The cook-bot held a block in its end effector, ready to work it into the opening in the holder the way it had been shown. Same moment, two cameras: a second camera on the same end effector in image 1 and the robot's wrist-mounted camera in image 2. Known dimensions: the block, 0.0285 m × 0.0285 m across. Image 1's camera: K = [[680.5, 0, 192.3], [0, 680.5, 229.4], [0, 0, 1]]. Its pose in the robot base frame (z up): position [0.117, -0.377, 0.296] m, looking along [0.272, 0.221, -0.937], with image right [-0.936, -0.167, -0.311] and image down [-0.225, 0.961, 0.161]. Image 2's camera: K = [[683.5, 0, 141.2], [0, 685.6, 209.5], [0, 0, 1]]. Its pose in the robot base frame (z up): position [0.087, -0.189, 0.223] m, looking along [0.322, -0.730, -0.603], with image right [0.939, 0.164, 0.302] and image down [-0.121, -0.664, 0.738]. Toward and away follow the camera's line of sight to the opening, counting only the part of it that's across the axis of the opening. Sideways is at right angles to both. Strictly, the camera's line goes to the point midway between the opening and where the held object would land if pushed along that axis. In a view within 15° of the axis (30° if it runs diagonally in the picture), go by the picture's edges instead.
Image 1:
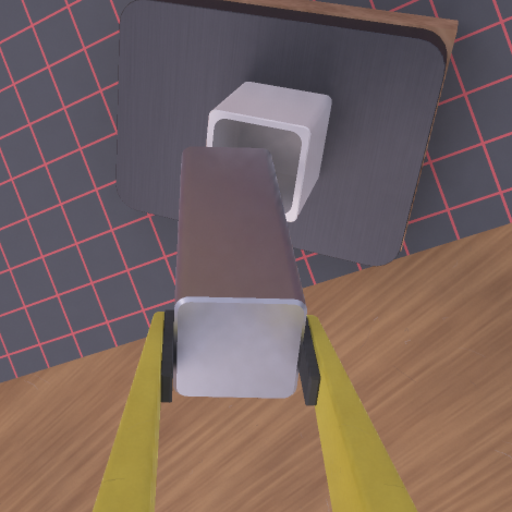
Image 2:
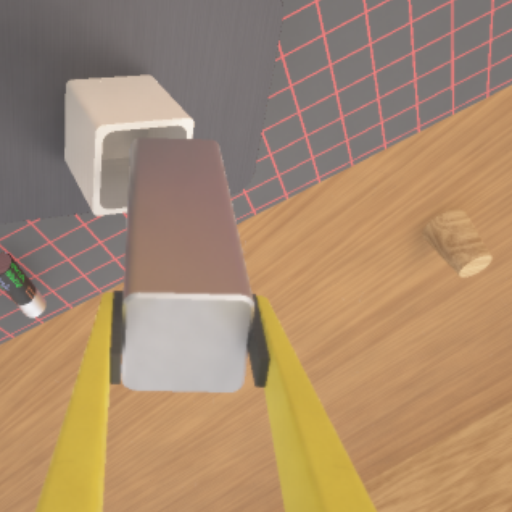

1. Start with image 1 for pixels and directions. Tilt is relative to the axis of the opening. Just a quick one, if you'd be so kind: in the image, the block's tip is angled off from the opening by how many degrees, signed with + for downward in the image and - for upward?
-3°
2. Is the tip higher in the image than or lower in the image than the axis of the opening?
Lower
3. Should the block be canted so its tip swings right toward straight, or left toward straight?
Right
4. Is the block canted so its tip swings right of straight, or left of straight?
Left
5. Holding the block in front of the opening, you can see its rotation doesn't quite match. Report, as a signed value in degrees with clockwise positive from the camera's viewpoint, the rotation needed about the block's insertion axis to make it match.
+2 degrees
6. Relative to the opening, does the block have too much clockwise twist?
No.
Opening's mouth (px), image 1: [253, 167]
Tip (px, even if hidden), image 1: [224, 186]
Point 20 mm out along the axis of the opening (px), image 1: [235, 189]
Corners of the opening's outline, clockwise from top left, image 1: [214, 116], [303, 133], [290, 216], [207, 197]
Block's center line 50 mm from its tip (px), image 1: [231, 272]
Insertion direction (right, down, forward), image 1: [0.35, -0.42, 0.84]
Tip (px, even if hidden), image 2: [173, 177]
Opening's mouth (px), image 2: [143, 168]
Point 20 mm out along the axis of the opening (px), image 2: [164, 198]
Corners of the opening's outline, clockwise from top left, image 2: [102, 132], [188, 124], [179, 200], [99, 210]
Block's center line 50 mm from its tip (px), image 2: [179, 266]
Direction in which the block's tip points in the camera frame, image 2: [0.01, -0.50, 0.86]
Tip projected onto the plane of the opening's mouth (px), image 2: [158, 158]
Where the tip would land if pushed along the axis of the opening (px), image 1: [236, 172]
